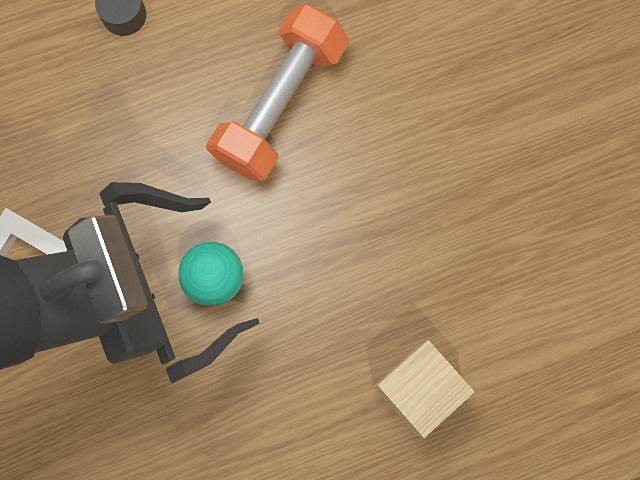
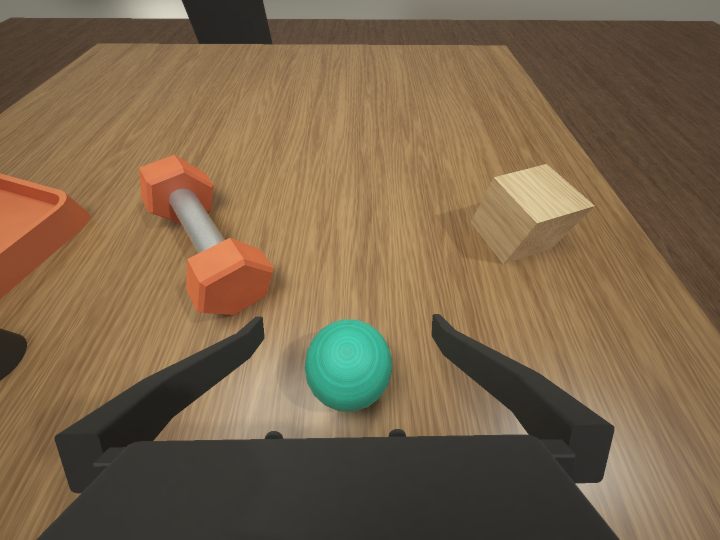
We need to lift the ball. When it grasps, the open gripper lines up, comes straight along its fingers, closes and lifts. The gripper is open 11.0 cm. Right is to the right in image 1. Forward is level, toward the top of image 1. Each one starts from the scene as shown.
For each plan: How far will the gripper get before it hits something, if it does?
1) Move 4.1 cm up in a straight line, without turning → All the way
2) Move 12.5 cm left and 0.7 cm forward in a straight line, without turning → All the way
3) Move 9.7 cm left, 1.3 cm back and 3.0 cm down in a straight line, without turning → All the way
